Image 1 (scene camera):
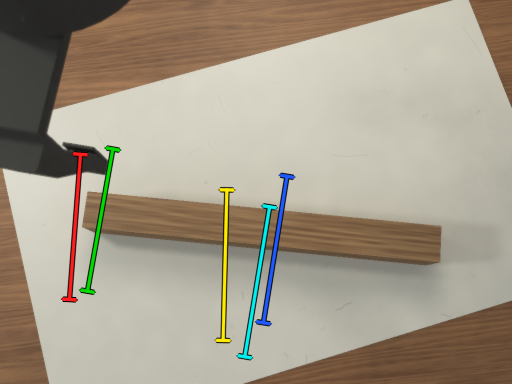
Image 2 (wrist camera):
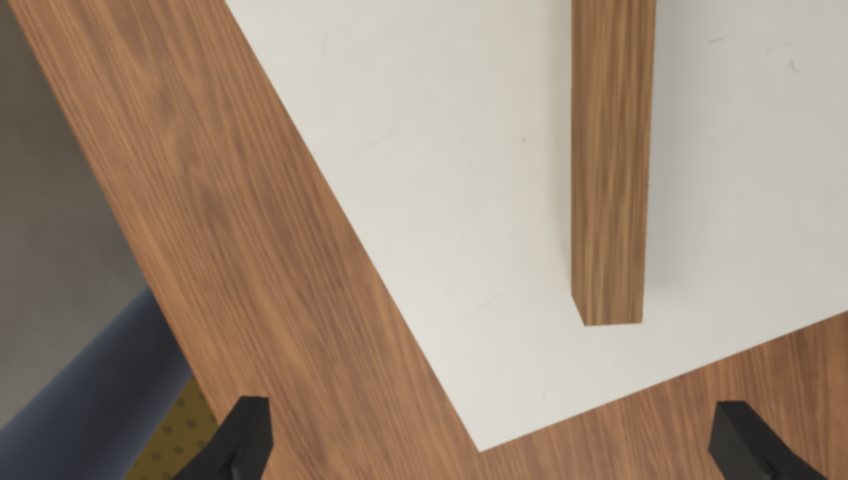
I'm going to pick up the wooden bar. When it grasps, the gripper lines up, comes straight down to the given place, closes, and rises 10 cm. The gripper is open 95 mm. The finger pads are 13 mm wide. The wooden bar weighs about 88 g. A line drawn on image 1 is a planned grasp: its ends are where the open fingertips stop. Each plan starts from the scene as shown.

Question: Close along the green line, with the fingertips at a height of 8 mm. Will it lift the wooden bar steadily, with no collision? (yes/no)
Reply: yes

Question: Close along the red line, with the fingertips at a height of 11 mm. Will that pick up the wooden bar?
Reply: No.

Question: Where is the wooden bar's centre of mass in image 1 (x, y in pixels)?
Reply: [261, 229]
